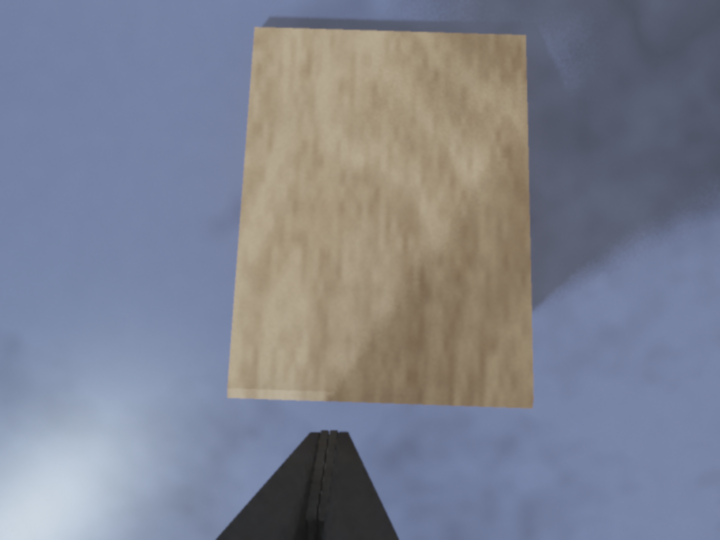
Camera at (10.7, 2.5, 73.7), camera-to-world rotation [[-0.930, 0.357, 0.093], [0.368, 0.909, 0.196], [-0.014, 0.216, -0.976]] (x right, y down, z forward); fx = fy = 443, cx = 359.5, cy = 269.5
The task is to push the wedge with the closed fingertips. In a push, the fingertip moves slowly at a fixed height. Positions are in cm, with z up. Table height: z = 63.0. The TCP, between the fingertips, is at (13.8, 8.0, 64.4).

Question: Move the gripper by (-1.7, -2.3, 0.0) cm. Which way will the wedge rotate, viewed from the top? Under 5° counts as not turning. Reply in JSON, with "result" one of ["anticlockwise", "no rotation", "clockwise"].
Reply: {"result": "no rotation"}

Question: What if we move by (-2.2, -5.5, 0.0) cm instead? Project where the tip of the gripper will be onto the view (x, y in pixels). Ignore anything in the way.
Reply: (327, 185)
